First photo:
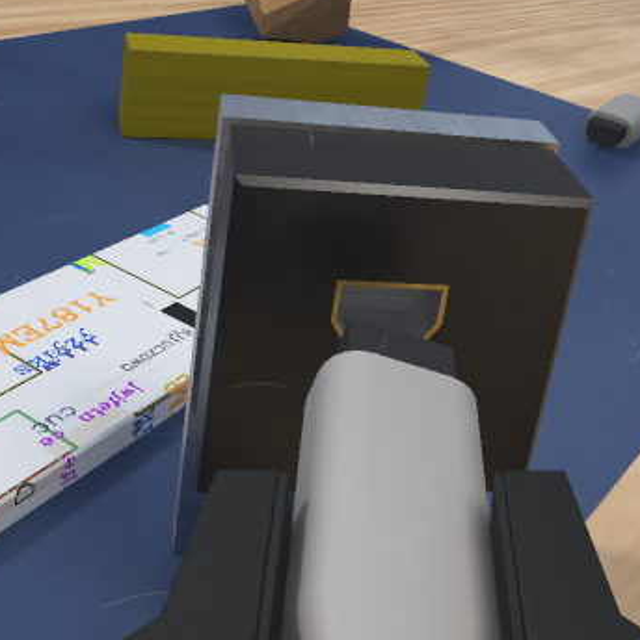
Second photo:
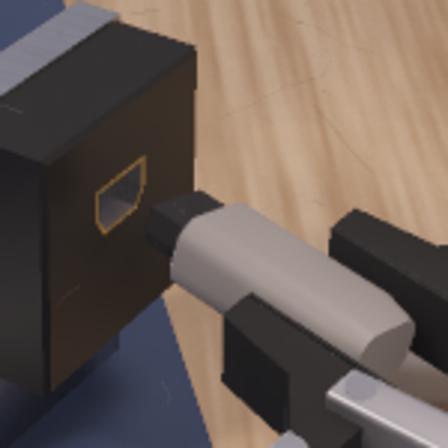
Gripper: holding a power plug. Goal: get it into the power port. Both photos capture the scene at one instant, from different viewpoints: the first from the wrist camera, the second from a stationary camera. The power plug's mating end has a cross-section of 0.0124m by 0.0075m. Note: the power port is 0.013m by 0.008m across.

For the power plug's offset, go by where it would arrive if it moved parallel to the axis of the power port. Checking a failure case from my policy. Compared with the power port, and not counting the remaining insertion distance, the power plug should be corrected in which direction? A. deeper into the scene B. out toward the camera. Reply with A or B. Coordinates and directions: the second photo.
A
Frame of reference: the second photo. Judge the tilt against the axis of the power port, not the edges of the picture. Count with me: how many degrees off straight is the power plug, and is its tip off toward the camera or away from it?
4 degrees, away from the camera.
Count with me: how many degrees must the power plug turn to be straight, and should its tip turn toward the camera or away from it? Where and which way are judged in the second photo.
4 degrees, toward the camera.
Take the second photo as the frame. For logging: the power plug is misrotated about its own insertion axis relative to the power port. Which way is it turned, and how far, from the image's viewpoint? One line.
clockwise 11 degrees
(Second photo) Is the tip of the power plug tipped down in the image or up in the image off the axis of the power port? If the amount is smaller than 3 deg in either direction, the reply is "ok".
up
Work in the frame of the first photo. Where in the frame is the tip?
(390, 355)
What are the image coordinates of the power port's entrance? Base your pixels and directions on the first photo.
(388, 315)
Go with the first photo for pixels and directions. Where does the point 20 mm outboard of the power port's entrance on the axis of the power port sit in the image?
(421, 416)
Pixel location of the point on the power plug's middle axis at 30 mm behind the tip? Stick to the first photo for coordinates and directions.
(390, 579)
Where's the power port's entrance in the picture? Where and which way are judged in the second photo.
(120, 197)
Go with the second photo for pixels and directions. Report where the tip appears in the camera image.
(169, 216)
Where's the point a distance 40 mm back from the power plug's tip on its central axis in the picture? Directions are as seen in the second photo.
(366, 344)
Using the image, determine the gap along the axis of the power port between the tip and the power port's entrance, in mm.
10.9 mm
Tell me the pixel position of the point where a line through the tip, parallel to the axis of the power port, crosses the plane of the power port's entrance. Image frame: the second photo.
(113, 195)
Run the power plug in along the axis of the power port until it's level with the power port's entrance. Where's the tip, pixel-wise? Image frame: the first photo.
(374, 304)
